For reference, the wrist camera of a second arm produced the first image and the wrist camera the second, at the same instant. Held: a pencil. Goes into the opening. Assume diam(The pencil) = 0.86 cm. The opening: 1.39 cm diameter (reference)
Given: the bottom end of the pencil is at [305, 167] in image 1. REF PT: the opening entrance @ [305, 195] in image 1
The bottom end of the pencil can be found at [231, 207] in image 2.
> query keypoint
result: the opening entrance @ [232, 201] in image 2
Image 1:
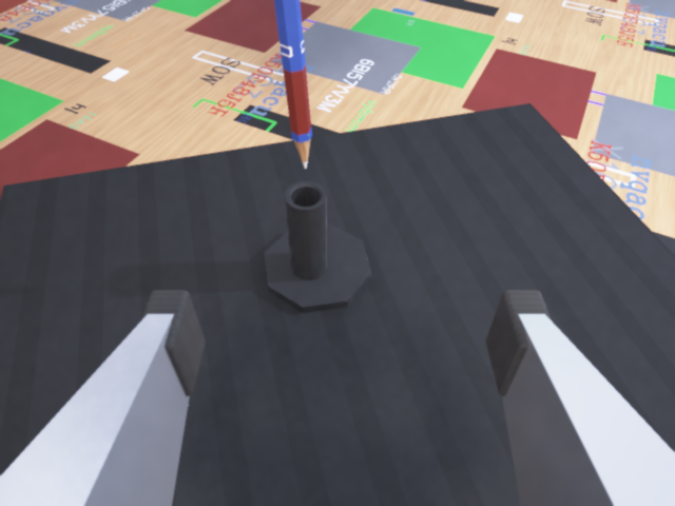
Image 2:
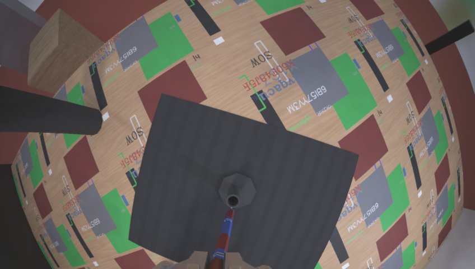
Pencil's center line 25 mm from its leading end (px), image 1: [299, 117]
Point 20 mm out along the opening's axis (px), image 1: [304, 161]
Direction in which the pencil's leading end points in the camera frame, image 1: [0.03, 0.67, 0.74]
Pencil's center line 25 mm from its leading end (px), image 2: [230, 213]
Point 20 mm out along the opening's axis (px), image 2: [232, 206]
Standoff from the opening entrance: 18.8 mm
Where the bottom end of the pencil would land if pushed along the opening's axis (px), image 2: [232, 203]
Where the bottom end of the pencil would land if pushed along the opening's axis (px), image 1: [306, 199]

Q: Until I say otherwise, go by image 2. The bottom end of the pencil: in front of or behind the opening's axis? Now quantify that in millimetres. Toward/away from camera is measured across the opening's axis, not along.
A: 2.8 mm behind

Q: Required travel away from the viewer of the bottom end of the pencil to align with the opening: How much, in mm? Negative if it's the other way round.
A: -2.8

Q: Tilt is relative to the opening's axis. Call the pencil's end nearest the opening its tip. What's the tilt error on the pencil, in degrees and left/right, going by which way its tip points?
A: 2.0° right

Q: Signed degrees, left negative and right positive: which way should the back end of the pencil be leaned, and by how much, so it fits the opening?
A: +2.0°

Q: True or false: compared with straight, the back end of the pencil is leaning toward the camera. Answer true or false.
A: true

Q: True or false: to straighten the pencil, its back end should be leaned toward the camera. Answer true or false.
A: false

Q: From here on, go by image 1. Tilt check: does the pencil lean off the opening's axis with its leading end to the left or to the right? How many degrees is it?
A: 3.1 deg right

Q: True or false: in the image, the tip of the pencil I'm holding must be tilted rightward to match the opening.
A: False
